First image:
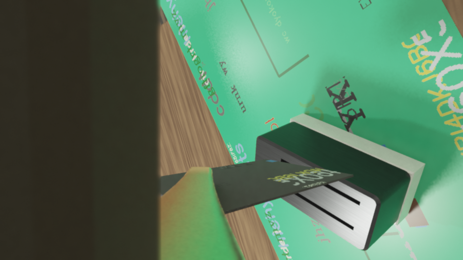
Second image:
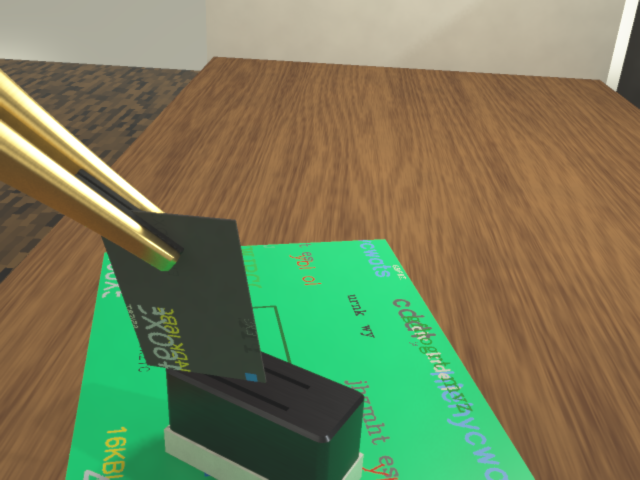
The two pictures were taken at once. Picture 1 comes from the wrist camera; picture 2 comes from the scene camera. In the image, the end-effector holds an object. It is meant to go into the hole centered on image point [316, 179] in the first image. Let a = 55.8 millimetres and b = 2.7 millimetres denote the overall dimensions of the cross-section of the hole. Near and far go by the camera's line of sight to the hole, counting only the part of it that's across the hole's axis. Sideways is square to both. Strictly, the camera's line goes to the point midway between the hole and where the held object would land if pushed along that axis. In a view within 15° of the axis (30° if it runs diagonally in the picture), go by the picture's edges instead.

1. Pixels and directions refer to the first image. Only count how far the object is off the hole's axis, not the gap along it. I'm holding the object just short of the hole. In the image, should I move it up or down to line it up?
down
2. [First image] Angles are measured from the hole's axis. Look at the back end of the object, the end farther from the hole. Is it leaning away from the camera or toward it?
Toward it
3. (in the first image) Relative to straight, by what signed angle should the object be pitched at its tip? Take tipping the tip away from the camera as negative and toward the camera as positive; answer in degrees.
+11°
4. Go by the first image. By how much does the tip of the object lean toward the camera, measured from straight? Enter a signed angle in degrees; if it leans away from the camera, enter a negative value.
-11°
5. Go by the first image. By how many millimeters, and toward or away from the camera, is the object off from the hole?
15.7 mm toward the camera.
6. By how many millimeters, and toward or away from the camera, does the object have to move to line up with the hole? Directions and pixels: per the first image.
15.7 mm away from the camera.
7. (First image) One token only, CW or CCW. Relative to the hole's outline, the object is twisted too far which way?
CCW
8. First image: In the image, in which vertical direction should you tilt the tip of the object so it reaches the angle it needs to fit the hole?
Up
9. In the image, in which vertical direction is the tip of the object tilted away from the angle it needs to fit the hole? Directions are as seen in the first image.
Down
